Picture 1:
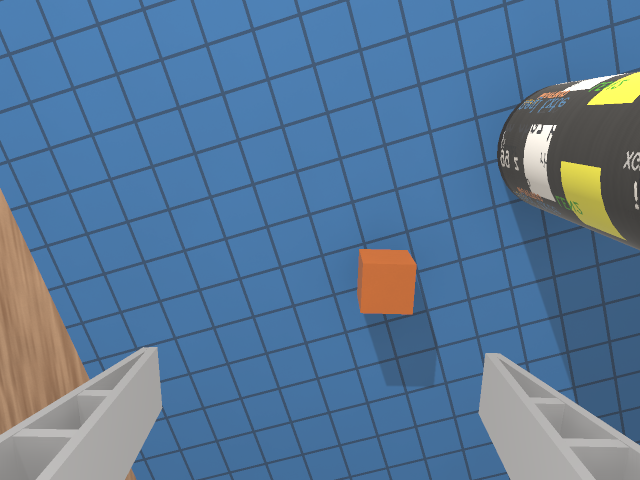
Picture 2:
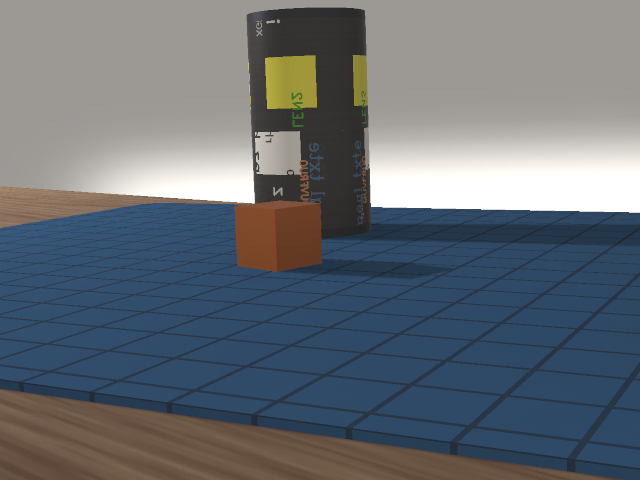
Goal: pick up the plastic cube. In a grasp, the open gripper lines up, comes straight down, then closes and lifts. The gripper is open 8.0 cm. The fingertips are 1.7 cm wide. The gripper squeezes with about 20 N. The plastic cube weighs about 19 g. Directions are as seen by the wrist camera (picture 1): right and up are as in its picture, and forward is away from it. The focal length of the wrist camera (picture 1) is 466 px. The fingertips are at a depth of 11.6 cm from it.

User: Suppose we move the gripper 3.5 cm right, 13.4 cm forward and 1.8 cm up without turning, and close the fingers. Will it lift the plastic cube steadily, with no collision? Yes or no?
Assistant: Yes
